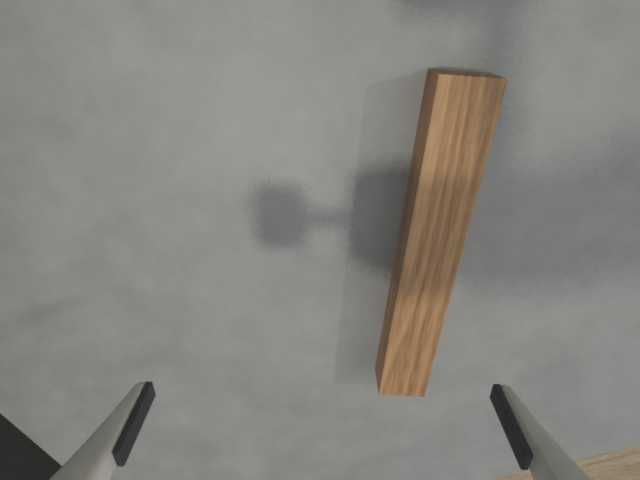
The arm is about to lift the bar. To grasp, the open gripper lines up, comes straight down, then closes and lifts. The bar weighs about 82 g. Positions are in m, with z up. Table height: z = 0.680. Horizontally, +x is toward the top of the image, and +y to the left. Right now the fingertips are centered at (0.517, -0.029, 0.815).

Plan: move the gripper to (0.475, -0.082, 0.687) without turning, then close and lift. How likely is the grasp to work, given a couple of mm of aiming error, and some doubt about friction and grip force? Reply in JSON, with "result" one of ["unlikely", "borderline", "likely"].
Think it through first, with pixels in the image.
Open fingertips: (332, 268) and (489, 269)
Their height above the table: 0.007 m
Way in: clear.
The fingers overlap it by 0.016 m from their tips.
Width at the pads: 0.030 m
Once gripped, the pads press on it about 5° from head-on.
Weight: about 82 g
Center of mass: (425, 258), 0.010 m horizontally from the middle of where it's gripped
The pads can hold that.
Answer: {"result": "likely"}
